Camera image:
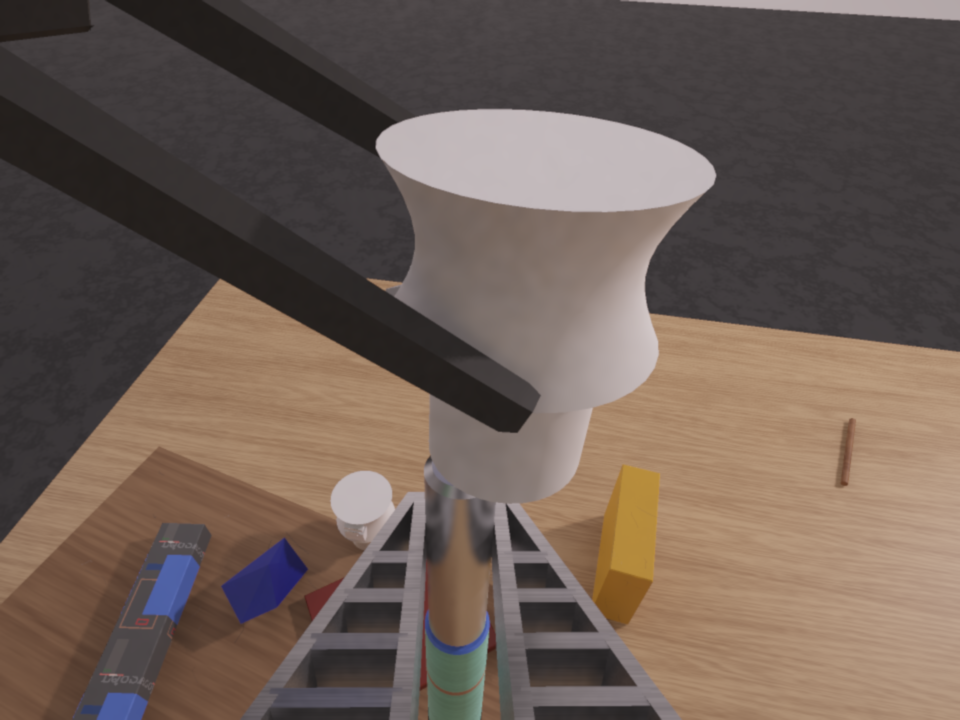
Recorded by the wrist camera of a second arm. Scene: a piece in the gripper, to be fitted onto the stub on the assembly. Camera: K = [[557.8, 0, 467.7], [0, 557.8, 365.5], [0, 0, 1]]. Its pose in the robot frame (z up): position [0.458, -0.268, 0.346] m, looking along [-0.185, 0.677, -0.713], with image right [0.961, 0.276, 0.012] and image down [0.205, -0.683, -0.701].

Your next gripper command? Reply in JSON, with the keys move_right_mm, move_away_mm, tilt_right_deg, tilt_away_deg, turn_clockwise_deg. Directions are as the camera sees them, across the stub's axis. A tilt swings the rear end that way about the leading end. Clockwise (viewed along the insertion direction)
{"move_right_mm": -7.1, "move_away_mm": 5.6, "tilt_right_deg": -2, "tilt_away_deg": 0, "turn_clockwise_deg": 0}
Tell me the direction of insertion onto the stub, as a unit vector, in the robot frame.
[0.03, -0.14, -0.99]
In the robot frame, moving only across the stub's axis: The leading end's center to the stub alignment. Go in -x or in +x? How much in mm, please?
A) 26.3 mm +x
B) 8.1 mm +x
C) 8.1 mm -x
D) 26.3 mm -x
C
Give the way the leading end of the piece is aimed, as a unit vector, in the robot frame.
[0.00, -0.16, -0.99]
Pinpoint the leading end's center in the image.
(503, 445)
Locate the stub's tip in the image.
(461, 464)
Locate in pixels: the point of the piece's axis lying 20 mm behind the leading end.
(517, 343)
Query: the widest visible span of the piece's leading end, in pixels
151 px
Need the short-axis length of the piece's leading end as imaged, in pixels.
106 px
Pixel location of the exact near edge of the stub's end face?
(459, 487)
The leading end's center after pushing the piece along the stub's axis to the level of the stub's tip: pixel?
(499, 490)
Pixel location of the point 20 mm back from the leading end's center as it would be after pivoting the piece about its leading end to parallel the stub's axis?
(512, 344)
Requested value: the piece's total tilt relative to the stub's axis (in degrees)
2°
